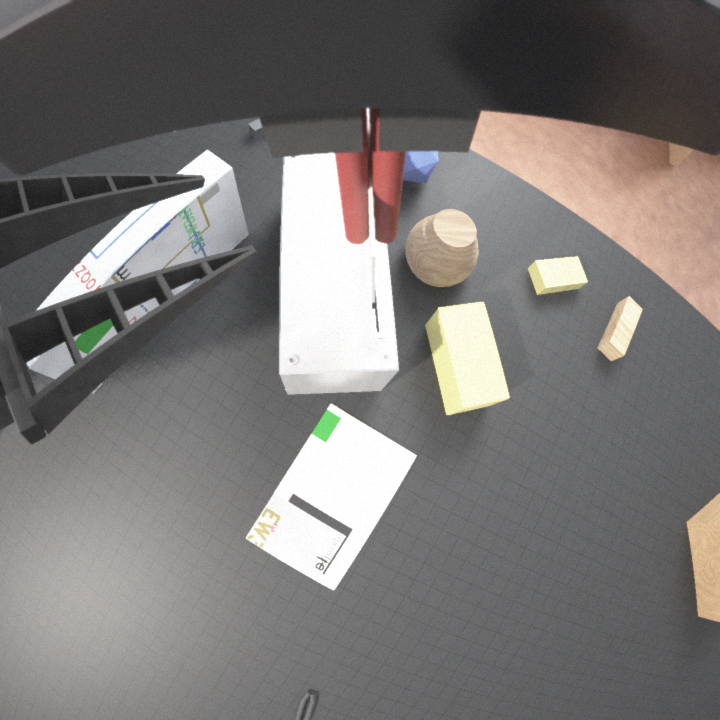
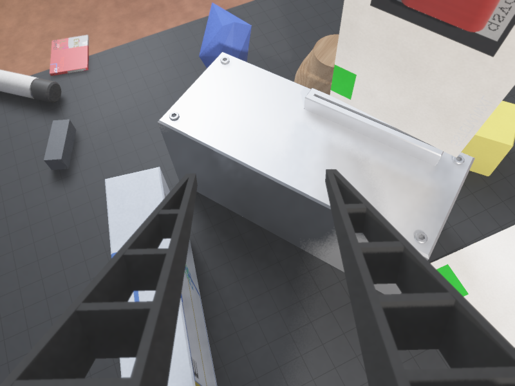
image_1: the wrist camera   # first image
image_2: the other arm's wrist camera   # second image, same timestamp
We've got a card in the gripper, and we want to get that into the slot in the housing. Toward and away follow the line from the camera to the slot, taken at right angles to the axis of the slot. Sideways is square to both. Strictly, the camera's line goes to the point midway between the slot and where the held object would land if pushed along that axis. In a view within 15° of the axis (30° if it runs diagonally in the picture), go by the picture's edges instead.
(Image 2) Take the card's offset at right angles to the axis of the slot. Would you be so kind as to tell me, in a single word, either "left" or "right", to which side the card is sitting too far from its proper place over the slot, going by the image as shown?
right
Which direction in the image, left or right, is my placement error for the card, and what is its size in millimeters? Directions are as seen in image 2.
Right, 7.2 mm
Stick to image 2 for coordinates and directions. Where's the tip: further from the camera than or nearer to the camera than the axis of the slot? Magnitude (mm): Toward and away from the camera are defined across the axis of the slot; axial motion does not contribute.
3.8 mm nearer
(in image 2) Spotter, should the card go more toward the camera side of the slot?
No
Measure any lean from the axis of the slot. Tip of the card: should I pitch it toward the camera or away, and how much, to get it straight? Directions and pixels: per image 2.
Toward, 8°
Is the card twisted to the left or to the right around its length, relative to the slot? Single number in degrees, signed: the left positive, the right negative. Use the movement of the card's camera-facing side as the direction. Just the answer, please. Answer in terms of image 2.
2
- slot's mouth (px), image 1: (373, 273)
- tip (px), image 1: (370, 285)
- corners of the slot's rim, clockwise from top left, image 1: (367, 223), (370, 223), (379, 329), (376, 330)
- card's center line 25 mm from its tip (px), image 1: (370, 260)
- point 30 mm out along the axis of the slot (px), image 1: (384, 238)
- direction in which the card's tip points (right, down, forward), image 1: [0.02, 0.20, 0.98]
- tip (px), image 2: (391, 124)
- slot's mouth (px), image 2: (373, 119)
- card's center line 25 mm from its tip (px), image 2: (407, 86)
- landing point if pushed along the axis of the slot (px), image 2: (388, 131)
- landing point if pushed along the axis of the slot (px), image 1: (369, 289)
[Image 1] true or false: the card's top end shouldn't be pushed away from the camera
false
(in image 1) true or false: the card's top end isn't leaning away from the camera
true
